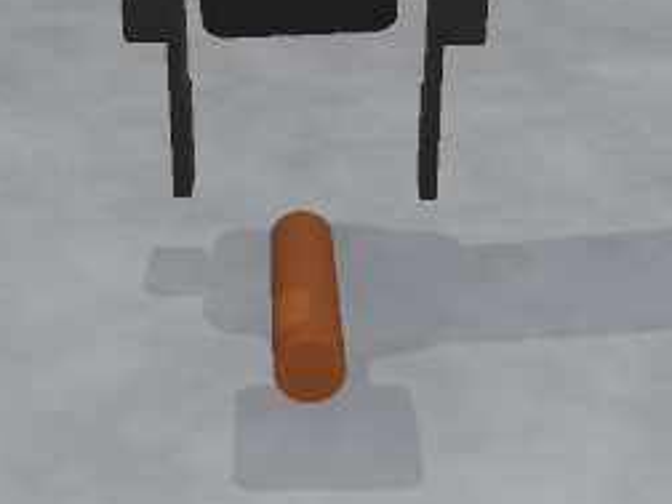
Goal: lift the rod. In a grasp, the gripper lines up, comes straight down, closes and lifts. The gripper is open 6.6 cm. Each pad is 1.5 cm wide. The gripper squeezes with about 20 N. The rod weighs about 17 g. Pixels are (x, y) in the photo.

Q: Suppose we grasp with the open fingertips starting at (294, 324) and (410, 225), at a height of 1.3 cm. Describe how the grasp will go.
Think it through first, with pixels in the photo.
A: Way in: a finger hits the rod at (307, 311).
Answer: A finger hits the rod on the way in.
